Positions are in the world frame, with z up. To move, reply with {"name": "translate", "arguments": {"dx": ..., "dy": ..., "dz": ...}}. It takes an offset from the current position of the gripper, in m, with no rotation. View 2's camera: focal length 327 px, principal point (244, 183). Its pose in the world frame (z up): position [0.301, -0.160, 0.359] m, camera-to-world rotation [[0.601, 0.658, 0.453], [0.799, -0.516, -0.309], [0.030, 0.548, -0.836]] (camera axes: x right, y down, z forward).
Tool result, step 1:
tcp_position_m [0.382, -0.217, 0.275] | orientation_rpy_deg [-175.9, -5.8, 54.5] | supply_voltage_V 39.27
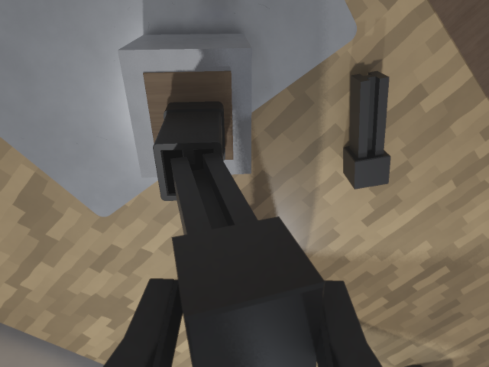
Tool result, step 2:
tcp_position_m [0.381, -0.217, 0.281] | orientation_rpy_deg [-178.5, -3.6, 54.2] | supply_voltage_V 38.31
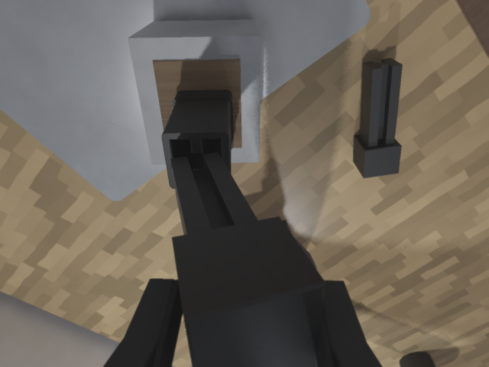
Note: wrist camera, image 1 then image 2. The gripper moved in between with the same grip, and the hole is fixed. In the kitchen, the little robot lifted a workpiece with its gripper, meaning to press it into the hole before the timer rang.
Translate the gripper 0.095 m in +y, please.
{"name": "translate", "arguments": {"dx": 0.000, "dy": 0.095, "dz": 0.000}}
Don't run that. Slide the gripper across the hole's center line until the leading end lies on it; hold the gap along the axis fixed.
{"name": "translate", "arguments": {"dx": -0.004, "dy": 0.003, "dz": 0.000}}
